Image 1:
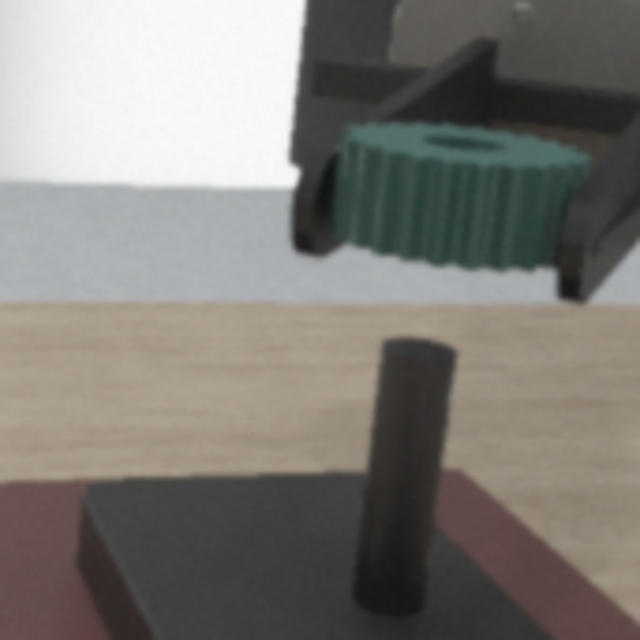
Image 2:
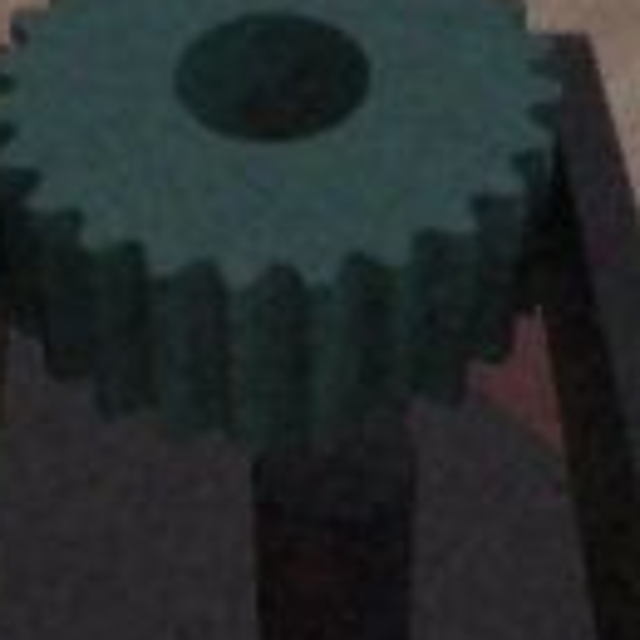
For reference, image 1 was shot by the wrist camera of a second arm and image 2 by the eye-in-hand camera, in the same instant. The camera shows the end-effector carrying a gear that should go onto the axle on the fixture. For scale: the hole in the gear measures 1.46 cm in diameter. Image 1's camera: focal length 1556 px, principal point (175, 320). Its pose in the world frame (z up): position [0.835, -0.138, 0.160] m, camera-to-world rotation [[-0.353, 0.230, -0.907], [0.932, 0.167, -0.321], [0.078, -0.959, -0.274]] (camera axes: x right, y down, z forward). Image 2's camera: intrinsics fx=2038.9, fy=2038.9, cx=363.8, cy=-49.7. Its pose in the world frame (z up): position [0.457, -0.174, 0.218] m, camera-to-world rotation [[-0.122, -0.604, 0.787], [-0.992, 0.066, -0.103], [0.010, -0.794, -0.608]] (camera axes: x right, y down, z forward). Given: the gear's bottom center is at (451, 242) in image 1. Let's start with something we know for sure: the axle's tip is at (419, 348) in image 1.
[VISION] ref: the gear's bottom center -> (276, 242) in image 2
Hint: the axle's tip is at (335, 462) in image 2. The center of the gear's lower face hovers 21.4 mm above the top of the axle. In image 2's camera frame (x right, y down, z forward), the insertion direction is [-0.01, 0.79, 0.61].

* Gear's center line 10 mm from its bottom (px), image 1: (459, 185)
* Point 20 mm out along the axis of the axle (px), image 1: (433, 241)
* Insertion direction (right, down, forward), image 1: [-0.08, 0.96, 0.27]
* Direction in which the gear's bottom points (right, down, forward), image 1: [-0.08, 0.96, 0.27]
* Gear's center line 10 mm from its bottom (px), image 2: (274, 149)
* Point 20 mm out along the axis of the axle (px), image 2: (335, 296)
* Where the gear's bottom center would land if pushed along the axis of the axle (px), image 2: (280, 421)
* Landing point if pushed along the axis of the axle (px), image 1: (436, 358)

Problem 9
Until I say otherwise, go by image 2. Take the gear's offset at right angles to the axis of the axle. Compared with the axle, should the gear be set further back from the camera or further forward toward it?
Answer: Further forward

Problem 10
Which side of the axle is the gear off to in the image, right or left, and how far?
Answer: Left, 4.5 mm
